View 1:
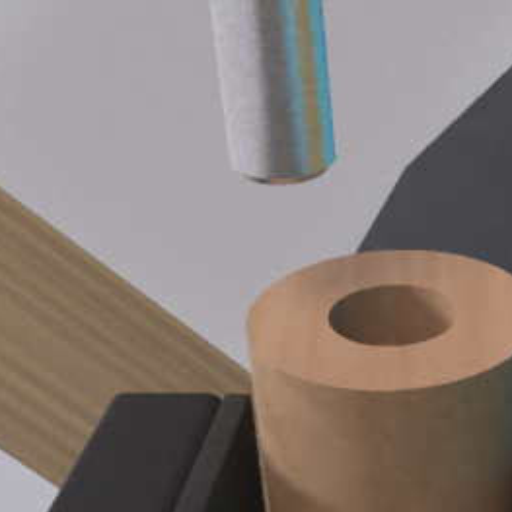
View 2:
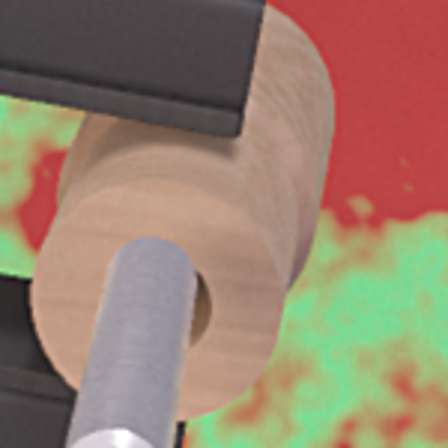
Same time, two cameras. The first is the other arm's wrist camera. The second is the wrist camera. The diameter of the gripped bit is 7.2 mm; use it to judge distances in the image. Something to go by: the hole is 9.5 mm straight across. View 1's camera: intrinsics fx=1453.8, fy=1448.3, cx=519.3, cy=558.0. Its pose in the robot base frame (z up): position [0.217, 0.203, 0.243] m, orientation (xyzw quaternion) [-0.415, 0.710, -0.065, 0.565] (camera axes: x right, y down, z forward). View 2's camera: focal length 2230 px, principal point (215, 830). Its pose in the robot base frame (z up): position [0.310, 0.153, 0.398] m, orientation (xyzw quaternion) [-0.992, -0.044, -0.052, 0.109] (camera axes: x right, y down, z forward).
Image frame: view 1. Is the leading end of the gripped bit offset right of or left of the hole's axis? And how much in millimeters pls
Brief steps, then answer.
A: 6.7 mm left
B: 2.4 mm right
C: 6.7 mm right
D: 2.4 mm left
Leading end at (284, 170), hole at (392, 314)
Gap along the axis ≈ 11.2 mm
Pushed straight in, it lands at (300, 314)
Its miss has a component of 91.9 px left
Scale that way ≈ 13.66 px/mm
Offset = 91.9 / 13.66 = 6.7 mm
Answer: A
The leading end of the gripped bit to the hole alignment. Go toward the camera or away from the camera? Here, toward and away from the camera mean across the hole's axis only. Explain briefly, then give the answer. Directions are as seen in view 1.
View 1: leading end at (284, 170), hole at (392, 314)
View 2: leading end at (152, 277), hole at (156, 305)
Let g be the gap along the axis, d the offset away from view 1's camera, and s the offset to the right in view 1
s ≈ -6.7 mm
In view 1 it looks 10.2 mm out along the axis: 0.88 g + 0.47 d + 0.02 s = 10.2
In view 2 it looks -1.0 mm across the axis (right is positive): 0.96 d + 0.29 s = -1.0
Solving: g = 11.2 mm, d = 1.0 mm
Answer: toward
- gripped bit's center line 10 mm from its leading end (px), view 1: (268, 20)
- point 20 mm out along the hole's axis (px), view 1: (374, 41)
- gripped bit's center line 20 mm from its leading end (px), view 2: (132, 379)
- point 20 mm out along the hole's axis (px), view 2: (125, 401)
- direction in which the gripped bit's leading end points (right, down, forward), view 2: [0.05, -0.57, 0.82]
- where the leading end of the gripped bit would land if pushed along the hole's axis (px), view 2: (168, 228)
